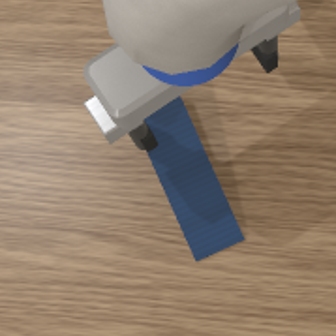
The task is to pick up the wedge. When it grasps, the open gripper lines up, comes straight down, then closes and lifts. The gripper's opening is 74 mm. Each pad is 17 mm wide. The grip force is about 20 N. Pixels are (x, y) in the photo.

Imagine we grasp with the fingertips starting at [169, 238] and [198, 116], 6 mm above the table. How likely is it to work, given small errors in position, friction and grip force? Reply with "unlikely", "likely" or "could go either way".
unlikely
